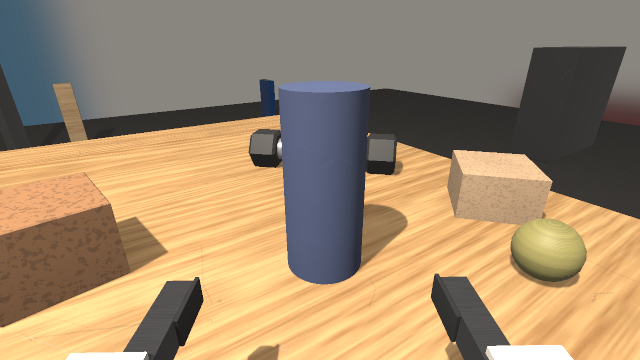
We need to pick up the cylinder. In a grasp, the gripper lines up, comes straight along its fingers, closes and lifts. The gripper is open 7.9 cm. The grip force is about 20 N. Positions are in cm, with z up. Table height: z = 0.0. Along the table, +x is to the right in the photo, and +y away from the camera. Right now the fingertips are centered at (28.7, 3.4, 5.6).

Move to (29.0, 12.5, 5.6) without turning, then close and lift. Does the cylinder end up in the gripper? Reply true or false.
true

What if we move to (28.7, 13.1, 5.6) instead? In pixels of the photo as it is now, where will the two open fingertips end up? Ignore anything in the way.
(254, 178) and (382, 177)

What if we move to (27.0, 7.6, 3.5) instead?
(203, 261) and (364, 259)

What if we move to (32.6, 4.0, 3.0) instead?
(317, 329) and (518, 326)
